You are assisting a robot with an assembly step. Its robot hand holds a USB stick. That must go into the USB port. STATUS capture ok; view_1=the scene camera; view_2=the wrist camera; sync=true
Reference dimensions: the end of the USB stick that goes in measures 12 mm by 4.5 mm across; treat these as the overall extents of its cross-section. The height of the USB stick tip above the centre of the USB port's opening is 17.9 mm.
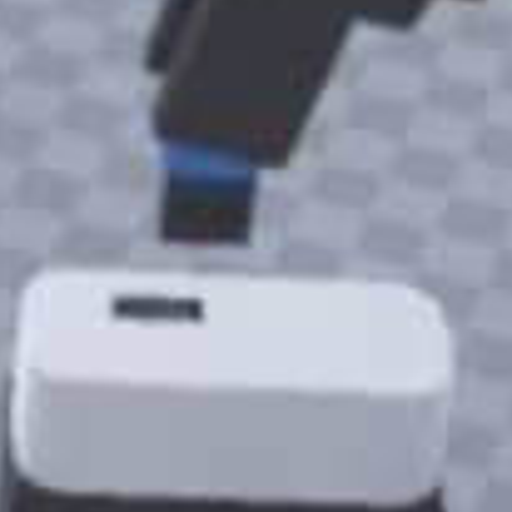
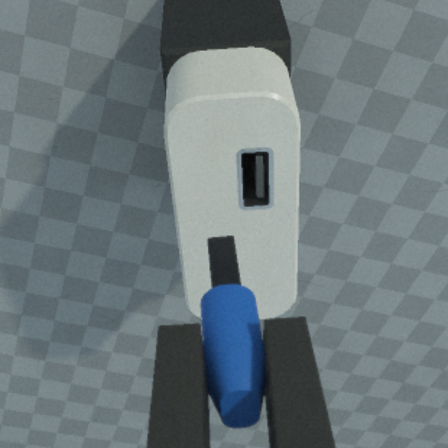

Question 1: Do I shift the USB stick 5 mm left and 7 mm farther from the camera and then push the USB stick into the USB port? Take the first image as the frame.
Not yet. Tilt the USB stick's back end 2.6 degrees closer to the camera, pivoting on its tip. Then make that move, and guide it straight in.
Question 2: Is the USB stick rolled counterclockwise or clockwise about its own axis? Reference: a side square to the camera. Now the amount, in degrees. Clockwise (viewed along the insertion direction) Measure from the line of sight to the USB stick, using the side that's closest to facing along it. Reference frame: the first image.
7.8 degrees counterclockwise
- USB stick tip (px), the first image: (203, 236)
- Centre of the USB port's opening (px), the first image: (157, 308)
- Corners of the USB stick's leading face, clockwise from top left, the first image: (156, 224), (247, 229), (250, 248), (158, 244)
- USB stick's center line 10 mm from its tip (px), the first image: (210, 173)
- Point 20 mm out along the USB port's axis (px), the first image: (171, 189)
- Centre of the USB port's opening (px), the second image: (255, 179)
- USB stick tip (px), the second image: (222, 262)
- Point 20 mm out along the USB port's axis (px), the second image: (265, 250)
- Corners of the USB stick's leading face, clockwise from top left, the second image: (206, 236), (233, 234), (236, 285), (211, 288)
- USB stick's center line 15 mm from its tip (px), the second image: (230, 328)
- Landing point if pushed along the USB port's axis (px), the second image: (218, 198)
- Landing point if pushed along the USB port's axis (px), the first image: (189, 344)
